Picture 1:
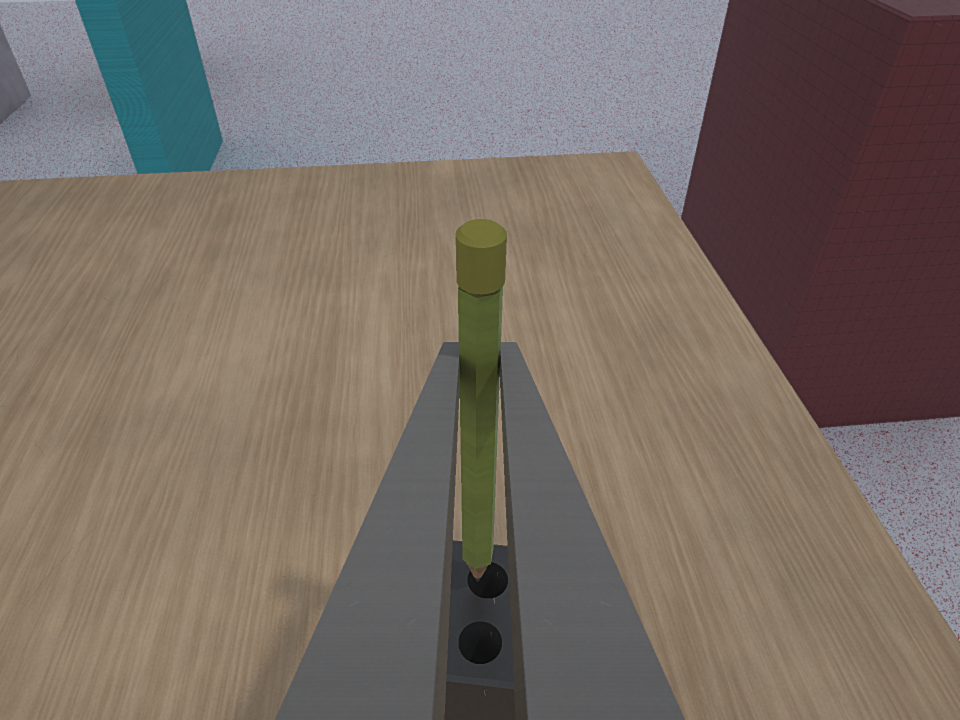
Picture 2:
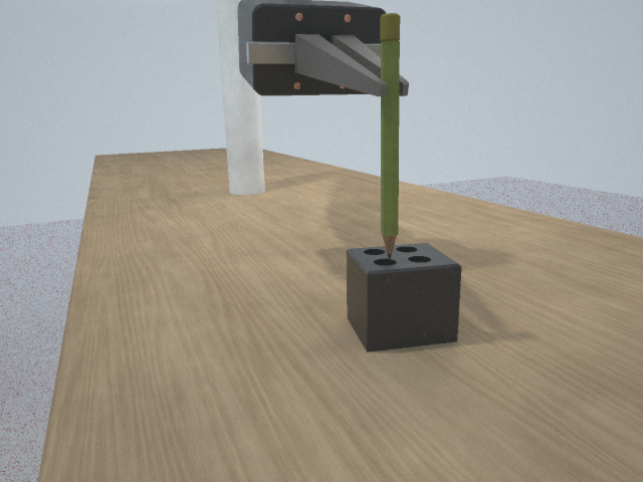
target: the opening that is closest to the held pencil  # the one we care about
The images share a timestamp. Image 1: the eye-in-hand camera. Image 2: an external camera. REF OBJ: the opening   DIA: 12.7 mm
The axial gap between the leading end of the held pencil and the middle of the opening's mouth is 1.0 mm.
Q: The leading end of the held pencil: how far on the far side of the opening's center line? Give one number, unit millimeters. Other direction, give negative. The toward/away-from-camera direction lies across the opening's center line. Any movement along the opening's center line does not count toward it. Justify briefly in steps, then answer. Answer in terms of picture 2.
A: Picture 2: leading end at (389, 259), opening at (384, 262)
Picture 1: leading end at (477, 580), opening at (487, 579)
Let g be the gap along the axis, d the offset away from picture 2's camera, and s the offset to the right in picture 2
s ≈ 2.5 mm
In picture 2 it looks 1.6 mm out along the axis: 0.95 g + 0.31 d = 1.6
In picture 1 it looks -0.2 mm out along the axis: 0.51 g - 0.79 d + 0.35 s = -0.2
Solving: g = 1.0 mm, d = 2.0 mm
Final answer: 2.0

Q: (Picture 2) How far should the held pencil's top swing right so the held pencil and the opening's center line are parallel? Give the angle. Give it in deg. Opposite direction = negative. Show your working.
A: Leading end at (389, 259)
50 mm back along its center line: (389, 167)
If it were straight, that would be at (390, 167)
The difference has a component of 1.1 px left
At about 1.94 px/mm, that's 1.1 / 1.94 = 0.6 mm
Its top leans asin(0.6 / 50) = 1° that way, so its leading end points right
Final answer: 1

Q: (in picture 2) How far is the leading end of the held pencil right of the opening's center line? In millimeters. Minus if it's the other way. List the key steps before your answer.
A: Leading end at (389, 259), opening at (384, 262)
Gap along the axis ≈ 1.0 mm
Pushed straight in, it lands at (389, 261)
Its miss has a component of 4.6 px right
Scale that way ≈ 1.84 px/mm
Offset = 4.6 / 1.84 = 2.5 mm
Final answer: 2.5
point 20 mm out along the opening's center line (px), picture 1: (488, 542)
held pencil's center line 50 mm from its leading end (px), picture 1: (478, 478)
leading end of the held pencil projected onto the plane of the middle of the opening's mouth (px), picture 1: (477, 582)

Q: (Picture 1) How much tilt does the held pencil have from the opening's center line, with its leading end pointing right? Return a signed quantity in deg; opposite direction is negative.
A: 0

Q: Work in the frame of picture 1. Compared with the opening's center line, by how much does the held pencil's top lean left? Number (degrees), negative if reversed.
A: 0
